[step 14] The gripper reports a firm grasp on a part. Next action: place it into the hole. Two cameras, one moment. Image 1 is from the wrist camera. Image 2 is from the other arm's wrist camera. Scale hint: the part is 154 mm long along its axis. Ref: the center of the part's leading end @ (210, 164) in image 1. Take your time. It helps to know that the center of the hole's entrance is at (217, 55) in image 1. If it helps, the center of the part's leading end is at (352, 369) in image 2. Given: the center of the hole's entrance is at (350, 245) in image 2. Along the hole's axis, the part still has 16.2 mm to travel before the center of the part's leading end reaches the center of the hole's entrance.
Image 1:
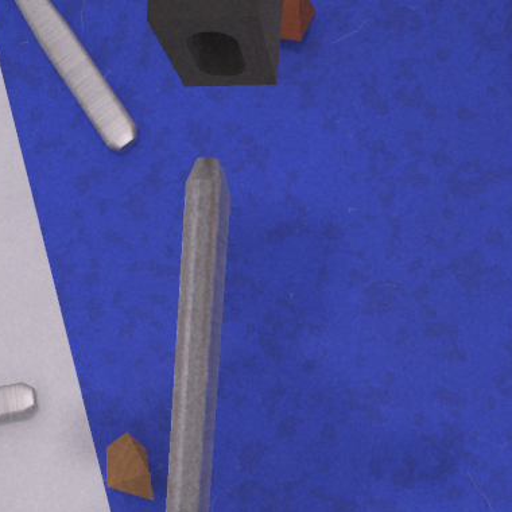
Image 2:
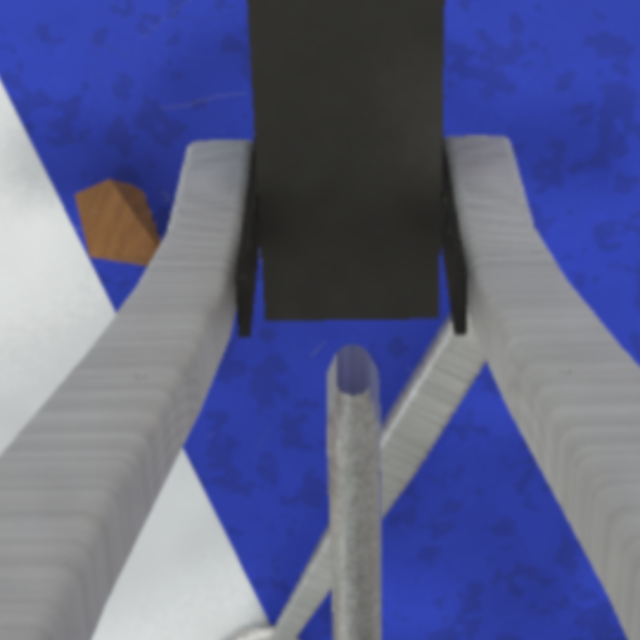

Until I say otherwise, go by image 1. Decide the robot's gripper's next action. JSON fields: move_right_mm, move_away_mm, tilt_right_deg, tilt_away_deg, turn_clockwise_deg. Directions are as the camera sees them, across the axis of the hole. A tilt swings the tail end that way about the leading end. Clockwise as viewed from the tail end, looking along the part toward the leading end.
{"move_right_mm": -0.1, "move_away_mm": -0.3, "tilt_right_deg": 0, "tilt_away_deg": 0, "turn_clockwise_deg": 0}
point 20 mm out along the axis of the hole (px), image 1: (208, 189)
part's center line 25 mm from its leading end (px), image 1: (200, 323)
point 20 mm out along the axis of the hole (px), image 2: (353, 398)
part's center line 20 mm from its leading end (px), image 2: (355, 507)
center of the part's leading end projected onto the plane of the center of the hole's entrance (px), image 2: (350, 243)
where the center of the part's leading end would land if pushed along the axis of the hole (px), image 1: (217, 56)
